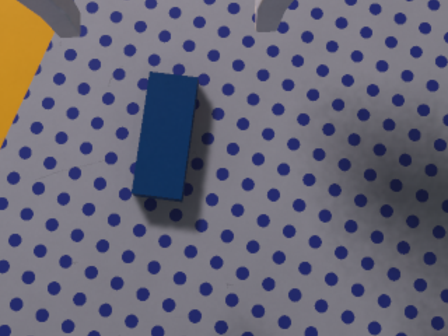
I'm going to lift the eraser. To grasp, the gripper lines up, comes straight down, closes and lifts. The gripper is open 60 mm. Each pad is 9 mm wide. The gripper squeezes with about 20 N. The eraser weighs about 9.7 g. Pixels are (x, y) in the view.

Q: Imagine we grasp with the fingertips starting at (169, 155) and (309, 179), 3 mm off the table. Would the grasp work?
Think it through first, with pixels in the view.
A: Way in: a finger hits the eraser at (164, 163).
Answer: No.
